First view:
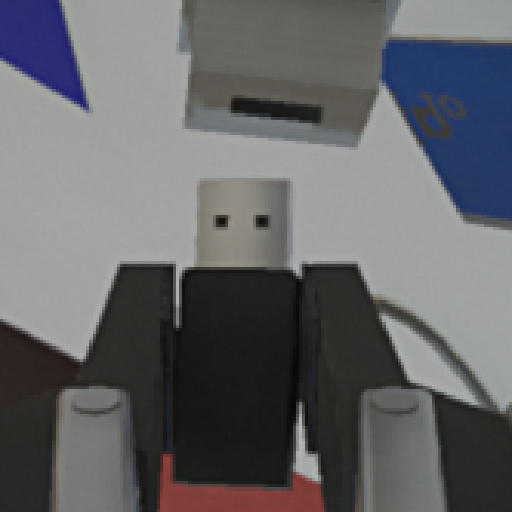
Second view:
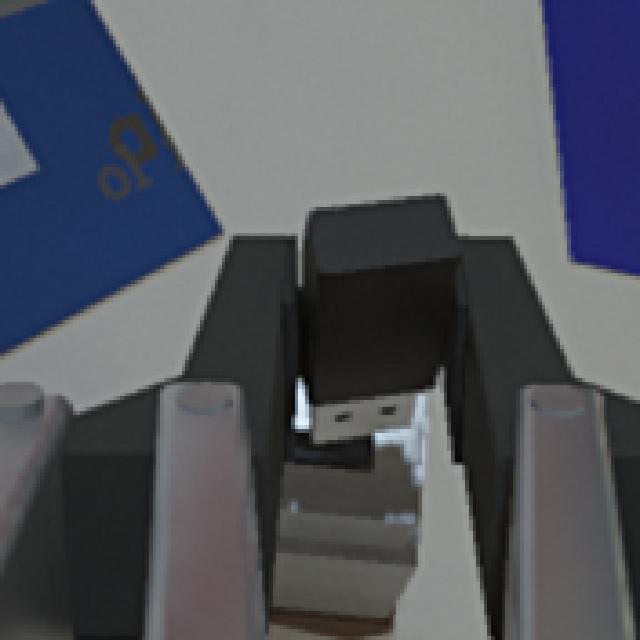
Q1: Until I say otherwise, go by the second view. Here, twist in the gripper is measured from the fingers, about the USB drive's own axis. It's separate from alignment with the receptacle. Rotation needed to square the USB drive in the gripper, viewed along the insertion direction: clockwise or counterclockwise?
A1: Clockwise

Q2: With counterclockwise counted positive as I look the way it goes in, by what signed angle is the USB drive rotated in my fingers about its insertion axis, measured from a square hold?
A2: 11.0°

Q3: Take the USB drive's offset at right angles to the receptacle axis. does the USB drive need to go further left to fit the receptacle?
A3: yes

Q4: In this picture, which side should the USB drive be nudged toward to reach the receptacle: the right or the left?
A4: It should be nudged toward the left.

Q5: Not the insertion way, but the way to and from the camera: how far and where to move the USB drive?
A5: 0.9 mm closer to the camera

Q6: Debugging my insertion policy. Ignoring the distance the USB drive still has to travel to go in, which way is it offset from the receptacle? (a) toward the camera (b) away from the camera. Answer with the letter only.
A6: b

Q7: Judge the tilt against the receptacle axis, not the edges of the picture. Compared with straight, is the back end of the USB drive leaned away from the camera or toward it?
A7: Away from the camera

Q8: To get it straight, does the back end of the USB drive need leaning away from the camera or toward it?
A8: Toward the camera

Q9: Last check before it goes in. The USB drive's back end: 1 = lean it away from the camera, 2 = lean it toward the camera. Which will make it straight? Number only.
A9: 2

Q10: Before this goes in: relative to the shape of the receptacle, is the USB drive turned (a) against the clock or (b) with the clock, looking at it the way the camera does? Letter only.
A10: a

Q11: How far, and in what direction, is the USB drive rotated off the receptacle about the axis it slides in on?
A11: 14.9 degrees counterclockwise

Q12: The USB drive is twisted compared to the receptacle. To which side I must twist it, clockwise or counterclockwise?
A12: Clockwise

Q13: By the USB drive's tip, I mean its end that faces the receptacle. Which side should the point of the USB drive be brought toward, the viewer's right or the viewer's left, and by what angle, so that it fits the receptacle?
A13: The viewer's left, 4.2°
